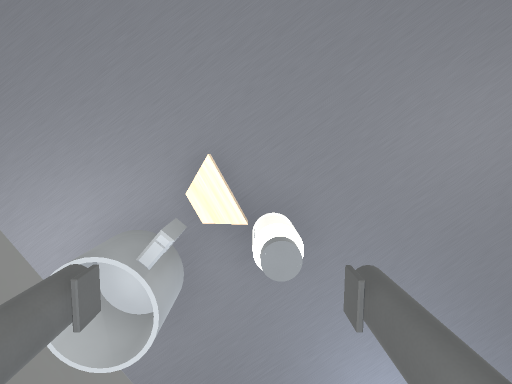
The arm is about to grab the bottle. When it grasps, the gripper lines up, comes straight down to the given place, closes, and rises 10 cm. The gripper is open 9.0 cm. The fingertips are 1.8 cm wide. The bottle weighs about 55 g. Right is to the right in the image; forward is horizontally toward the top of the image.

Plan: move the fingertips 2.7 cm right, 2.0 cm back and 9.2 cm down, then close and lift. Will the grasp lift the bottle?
Yes.

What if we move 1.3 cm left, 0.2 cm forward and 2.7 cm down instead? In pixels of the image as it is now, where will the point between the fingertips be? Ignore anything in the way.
(200, 258)

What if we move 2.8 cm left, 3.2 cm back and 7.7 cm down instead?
(189, 286)

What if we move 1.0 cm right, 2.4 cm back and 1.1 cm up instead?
(250, 368)

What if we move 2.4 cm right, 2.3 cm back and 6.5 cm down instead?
(275, 278)

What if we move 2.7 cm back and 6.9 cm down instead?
(234, 282)

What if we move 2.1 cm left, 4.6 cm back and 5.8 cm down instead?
(195, 323)

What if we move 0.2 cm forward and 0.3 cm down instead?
(223, 279)
